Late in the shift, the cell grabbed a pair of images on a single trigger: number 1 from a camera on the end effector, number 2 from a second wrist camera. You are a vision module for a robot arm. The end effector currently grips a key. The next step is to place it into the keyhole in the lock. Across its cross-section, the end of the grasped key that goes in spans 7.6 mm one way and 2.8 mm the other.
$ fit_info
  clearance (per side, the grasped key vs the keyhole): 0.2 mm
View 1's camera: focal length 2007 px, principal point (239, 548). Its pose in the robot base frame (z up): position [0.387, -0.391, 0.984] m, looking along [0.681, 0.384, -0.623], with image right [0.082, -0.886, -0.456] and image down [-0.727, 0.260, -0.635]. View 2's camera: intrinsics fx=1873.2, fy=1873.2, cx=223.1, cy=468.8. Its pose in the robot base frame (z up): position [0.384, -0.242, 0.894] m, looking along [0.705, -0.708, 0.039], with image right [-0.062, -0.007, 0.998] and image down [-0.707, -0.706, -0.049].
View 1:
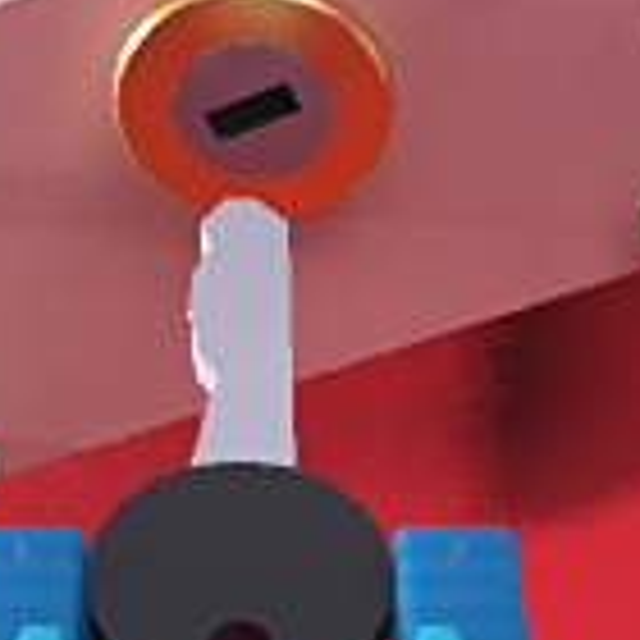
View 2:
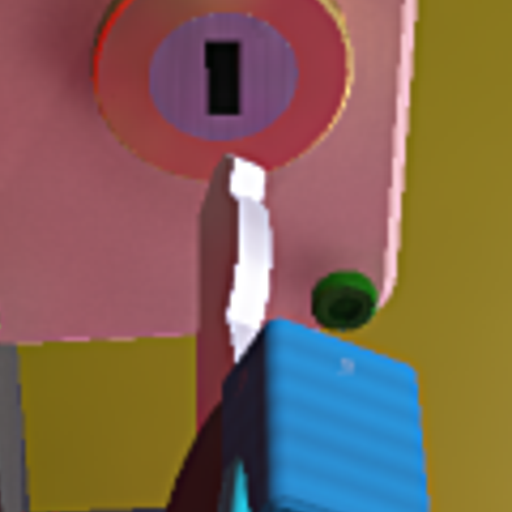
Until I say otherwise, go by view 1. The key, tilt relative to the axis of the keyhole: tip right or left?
Left

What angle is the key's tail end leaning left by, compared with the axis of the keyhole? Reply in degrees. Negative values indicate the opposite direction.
-5

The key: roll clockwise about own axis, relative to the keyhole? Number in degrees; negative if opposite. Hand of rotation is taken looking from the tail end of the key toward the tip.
27
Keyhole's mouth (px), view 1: (252, 112)
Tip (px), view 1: (239, 212)
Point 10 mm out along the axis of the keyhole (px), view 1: (243, 184)
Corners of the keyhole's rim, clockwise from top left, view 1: (202, 114), (286, 81), (303, 110), (219, 142)
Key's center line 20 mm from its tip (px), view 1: (239, 387)
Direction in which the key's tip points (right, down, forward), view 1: [0.00, -0.75, 0.66]
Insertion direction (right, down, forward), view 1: [0.08, -0.73, 0.68]
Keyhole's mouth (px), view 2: (223, 78)
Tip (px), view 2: (233, 167)
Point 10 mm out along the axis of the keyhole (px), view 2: (230, 142)
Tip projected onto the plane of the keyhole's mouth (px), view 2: (223, 78)
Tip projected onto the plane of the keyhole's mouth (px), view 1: (252, 112)

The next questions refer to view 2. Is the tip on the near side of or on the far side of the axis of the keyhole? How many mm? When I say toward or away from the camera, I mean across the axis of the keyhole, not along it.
0.0 mm
